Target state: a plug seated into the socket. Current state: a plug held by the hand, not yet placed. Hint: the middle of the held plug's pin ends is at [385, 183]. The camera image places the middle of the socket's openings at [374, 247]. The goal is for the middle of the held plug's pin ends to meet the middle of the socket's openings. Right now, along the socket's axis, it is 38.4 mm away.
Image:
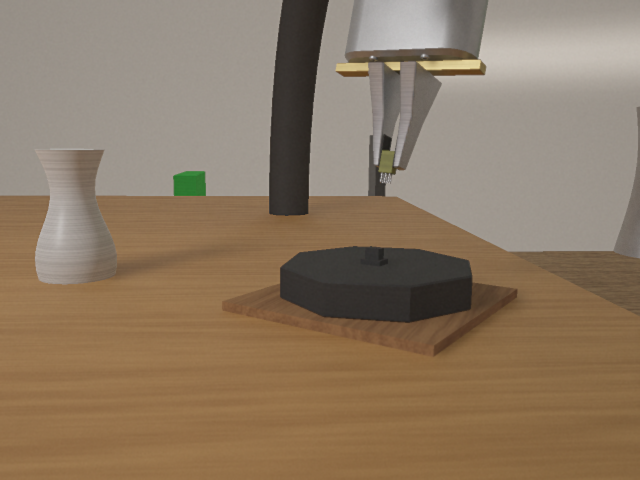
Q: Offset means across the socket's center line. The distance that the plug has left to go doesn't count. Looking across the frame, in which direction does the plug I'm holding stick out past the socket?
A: To the right.
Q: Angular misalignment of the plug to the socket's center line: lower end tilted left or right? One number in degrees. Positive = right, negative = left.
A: -8
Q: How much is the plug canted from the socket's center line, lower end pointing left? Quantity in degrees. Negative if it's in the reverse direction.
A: 8
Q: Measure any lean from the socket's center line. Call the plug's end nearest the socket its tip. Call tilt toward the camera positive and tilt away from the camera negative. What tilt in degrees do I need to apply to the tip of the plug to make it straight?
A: -11°
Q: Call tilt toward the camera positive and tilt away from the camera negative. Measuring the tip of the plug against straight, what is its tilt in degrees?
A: +11°
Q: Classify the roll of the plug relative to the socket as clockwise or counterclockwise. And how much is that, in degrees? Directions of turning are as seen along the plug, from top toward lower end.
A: Hard to tell from this view: somewhere between 20° clockwise and 26° counterclockwise. I'd look again from closer, or from another side.
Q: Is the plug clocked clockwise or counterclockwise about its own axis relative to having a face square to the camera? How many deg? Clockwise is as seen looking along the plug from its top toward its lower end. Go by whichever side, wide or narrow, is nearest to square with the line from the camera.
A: Hard to tell from this view: somewhere between 46° clockwise and 0°. A closer look or another angle would help.
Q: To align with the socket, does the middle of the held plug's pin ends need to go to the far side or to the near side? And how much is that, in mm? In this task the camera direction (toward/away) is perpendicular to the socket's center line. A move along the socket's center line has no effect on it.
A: Hard to tell from this view: probably between 20.0 mm to the near side and 5.0 mm to the near side. A closer look or another angle would help.
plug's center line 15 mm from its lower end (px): [389, 158]
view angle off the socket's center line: 80°
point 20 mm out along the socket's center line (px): [375, 214]
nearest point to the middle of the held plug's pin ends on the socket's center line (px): [376, 183]
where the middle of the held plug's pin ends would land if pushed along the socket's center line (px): [383, 245]
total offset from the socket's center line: 9.8 mm
